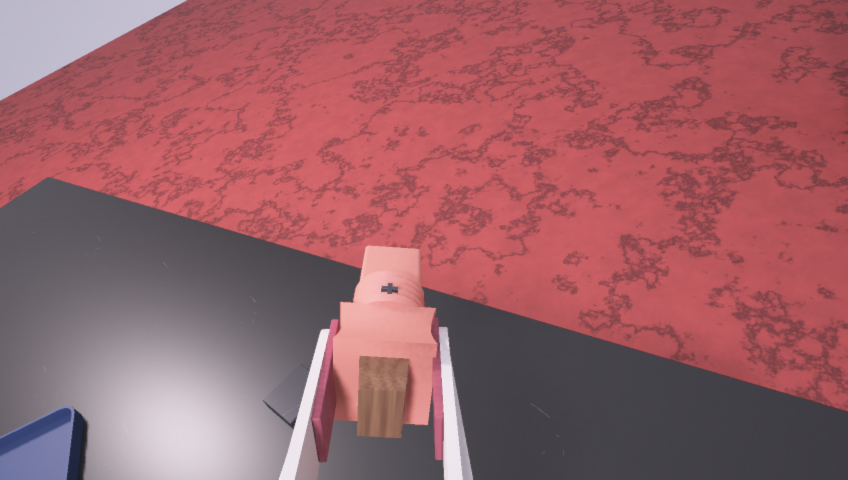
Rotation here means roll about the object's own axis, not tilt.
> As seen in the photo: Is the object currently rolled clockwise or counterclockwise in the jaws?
clockwise
